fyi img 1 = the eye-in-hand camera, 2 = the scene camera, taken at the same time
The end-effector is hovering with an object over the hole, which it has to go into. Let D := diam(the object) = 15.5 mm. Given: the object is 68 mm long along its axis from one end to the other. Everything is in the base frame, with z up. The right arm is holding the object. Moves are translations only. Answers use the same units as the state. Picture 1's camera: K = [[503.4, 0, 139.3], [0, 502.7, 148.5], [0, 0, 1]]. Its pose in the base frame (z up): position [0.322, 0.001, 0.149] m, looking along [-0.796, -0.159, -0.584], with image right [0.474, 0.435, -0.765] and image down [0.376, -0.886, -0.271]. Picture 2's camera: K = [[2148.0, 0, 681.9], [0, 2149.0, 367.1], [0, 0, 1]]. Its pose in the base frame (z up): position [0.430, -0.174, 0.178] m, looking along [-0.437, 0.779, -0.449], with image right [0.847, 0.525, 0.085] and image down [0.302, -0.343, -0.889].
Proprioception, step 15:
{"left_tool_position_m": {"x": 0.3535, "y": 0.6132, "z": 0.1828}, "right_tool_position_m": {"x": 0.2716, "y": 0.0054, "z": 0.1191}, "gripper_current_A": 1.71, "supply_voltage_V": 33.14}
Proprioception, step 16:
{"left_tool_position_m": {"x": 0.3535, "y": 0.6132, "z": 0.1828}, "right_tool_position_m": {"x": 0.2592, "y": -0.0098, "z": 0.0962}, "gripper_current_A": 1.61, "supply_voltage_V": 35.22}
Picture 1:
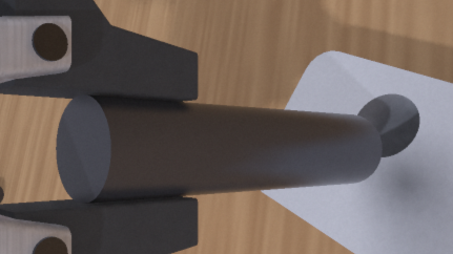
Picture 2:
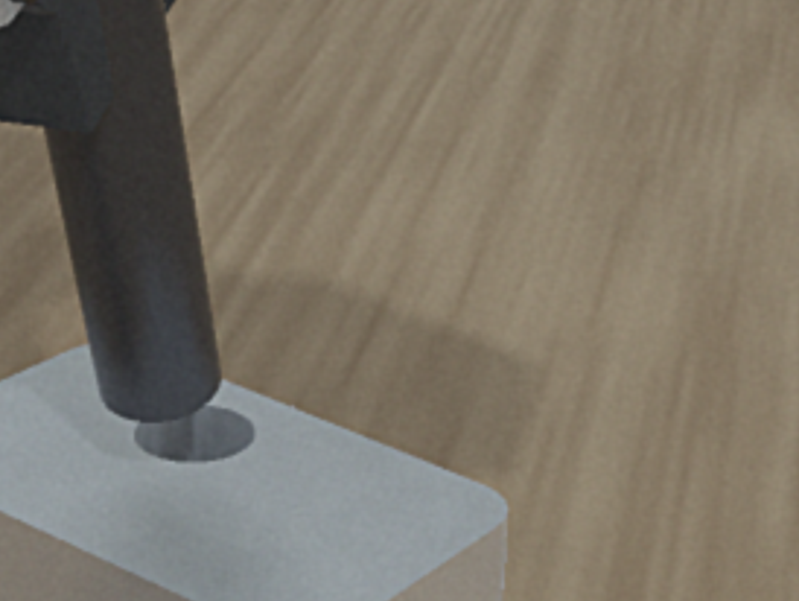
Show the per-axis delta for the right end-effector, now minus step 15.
{"x": -0.0124, "y": -0.0152, "z": -0.0229}
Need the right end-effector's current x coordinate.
0.2592
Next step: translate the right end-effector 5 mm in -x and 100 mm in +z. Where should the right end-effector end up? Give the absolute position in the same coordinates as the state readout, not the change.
{"x": 0.2542, "y": -0.0098, "z": 0.1962}
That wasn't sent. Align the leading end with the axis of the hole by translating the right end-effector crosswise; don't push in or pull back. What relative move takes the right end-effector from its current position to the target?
{"x": -0.0028, "y": 0.0089, "z": 0.0000}
